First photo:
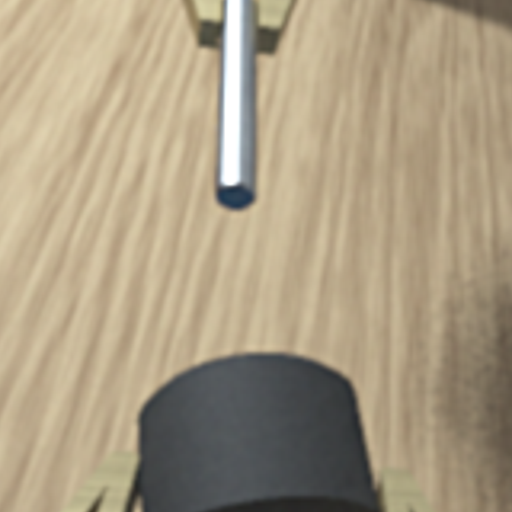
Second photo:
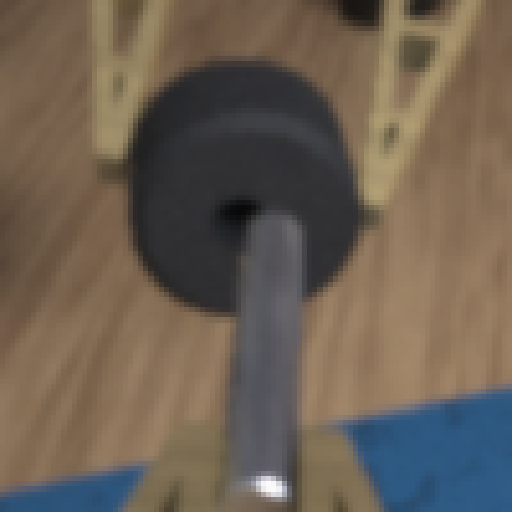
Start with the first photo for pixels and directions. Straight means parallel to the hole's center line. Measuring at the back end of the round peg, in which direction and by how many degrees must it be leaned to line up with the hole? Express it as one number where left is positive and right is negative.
+6.5°
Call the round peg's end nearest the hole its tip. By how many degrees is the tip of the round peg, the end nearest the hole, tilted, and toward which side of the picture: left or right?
6.5° to the left
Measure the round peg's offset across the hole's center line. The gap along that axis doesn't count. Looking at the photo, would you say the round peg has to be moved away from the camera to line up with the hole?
Yes
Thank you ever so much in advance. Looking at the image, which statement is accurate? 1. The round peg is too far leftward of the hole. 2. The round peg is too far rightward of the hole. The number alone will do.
2
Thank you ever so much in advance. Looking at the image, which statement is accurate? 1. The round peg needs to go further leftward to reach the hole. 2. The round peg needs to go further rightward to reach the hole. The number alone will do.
1
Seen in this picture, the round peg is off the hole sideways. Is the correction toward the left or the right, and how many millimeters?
Toward the left, 1.1 mm
